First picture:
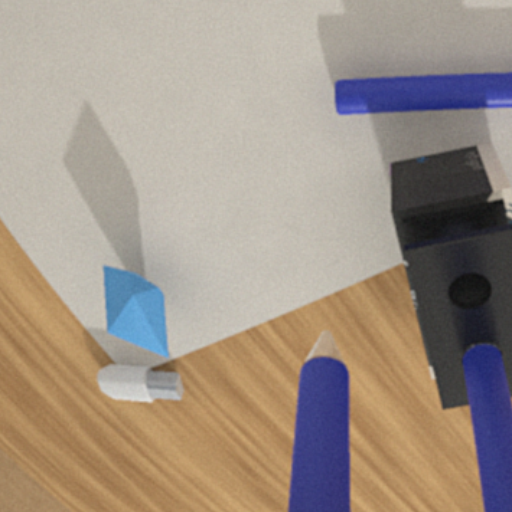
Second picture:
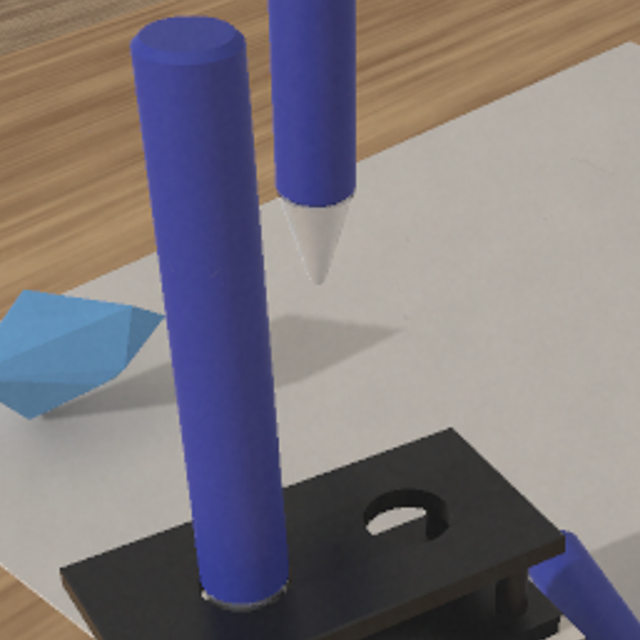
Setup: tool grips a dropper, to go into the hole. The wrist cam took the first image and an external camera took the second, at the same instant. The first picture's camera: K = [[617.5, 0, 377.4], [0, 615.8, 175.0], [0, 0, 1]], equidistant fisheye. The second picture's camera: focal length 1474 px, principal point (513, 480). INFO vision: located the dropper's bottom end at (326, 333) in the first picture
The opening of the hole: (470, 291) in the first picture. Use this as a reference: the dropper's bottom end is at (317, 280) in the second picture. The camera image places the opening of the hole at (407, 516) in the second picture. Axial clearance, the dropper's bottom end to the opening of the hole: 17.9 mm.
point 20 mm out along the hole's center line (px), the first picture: (478, 332)
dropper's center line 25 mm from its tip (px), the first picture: (323, 395)
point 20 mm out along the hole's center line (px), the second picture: (406, 407)
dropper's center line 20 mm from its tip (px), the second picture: (315, 170)
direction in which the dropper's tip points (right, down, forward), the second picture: [-0.07, 0.76, 0.65]
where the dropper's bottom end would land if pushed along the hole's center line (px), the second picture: (323, 372)
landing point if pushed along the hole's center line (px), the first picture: (331, 296)

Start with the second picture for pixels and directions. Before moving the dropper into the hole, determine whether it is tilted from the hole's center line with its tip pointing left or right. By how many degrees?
2 degrees left

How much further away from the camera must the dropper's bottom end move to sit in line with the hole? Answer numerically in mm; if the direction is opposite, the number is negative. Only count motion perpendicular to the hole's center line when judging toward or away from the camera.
-39

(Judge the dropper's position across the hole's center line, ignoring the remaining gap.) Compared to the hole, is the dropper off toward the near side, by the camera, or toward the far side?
Toward the far side, 39 mm.

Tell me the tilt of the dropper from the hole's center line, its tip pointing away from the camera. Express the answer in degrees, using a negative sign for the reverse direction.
3

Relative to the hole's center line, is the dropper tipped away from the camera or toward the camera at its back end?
toward

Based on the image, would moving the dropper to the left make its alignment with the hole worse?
Yes

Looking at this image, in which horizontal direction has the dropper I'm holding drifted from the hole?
To the left.

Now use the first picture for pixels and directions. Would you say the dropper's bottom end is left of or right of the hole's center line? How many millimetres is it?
41 mm left

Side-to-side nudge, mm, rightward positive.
41 mm

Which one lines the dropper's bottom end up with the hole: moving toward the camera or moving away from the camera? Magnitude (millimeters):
0 mm
